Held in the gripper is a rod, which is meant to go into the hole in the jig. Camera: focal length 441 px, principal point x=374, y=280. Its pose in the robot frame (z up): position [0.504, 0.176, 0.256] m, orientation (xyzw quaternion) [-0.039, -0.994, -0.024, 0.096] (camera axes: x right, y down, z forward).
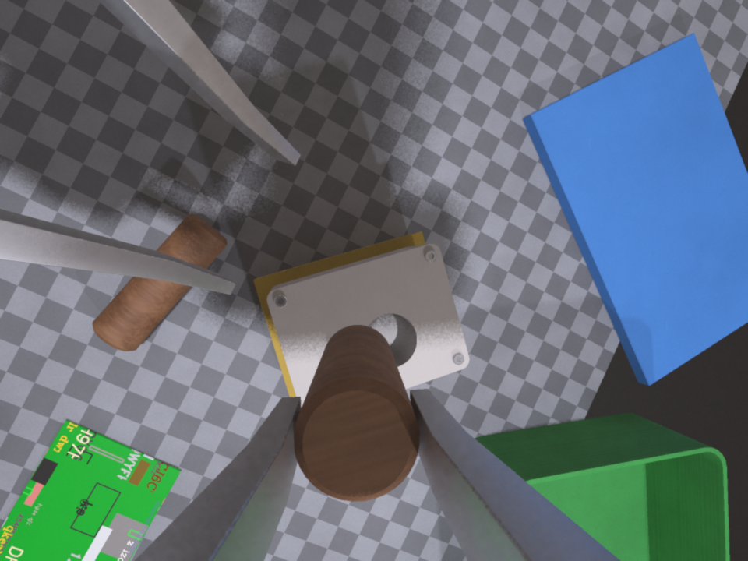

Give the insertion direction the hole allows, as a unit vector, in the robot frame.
[0.00, 0.00, -1.00]

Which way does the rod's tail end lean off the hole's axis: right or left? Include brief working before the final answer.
Tip at x=357, y=357
50 mm back along its center line: x=357, y=402
If it were straight, that would be at x=389, y=401
The difference has a component of 31.8 px left
At about 4.02 px/mm, that's 31.8 / 4.02 = 7.9 mm
Its tail end leans asin(7.9 / 50) = 9° that way, so its tip points right
So: Left

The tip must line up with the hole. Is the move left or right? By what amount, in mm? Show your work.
Tip at x=357, y=357, hole at x=390, y=340
Gap along the axis ≈ 36.6 mm
Pushed straight in, it lands at x=344, y=340
Its miss has a component of 45.8 px left
Scale that way ≈ 2.22 px/mm
Offset = 45.8 / 2.22 = 20.6 mm
So: 20.6 mm right

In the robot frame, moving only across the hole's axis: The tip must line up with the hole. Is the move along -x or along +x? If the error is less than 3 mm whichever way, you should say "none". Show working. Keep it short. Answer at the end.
Move right ≈ 20.6 mm, along [-1.00, 0.07, 0.00]
Move down in the image ≈ 1.0 mm, along [0.07, 1.00, 0.00]
x: 20.6 × -1.0 + 1.0 × 0.07 = -20.5 mm
So: -x

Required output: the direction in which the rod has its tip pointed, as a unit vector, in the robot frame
[-0.16, 0.01, -0.99]

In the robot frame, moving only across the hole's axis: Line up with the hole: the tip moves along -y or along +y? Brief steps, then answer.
Move right ≈ 20.6 mm, along [-1.00, 0.07, 0.00]
Move down in the image ≈ 1.0 mm, along [0.07, 1.00, 0.00]
y: 20.6 × 0.07 + 1.0 × 1.0 = 2.4 mm
So: +y

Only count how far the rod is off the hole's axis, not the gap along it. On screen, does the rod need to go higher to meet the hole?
No

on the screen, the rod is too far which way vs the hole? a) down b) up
b

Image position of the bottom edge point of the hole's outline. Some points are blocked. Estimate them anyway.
x=390, y=368

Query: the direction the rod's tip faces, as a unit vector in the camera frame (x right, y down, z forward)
[-0.03, -0.04, 1.00]

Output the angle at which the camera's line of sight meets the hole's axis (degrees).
17

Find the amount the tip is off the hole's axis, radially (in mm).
20.6

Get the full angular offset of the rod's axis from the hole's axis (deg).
9
